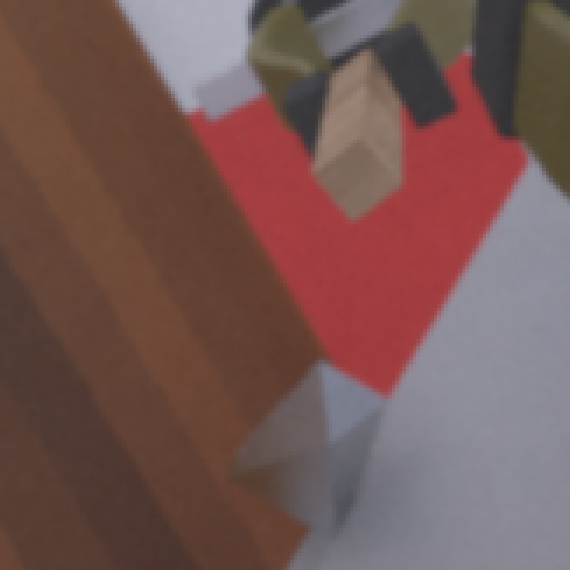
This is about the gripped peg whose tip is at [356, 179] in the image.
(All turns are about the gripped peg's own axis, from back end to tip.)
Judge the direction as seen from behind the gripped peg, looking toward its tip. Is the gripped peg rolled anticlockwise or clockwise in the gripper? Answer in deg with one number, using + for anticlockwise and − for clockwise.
-11
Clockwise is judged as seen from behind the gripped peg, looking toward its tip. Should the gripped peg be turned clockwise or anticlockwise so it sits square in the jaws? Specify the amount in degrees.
anticlockwise, 11°
